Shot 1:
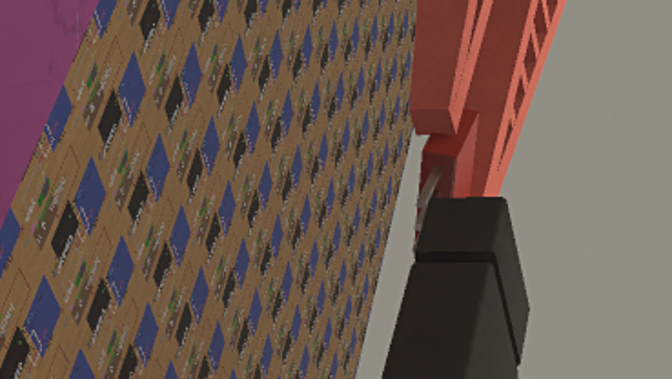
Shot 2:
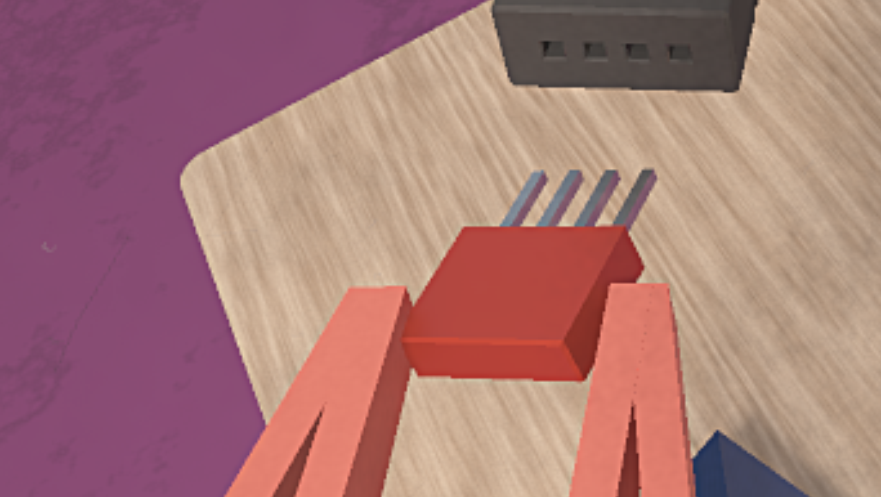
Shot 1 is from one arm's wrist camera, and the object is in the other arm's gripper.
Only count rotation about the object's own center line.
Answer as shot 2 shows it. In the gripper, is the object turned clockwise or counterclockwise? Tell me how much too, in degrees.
Counterclockwise, 13°

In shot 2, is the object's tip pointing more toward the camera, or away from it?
Away

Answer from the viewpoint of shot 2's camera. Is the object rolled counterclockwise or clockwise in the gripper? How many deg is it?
Counterclockwise, 13°
